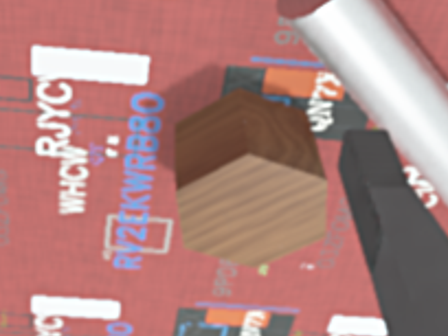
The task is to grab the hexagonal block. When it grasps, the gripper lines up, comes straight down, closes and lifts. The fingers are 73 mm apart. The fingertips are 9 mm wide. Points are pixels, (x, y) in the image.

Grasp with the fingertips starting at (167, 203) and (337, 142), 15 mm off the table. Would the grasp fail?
No.
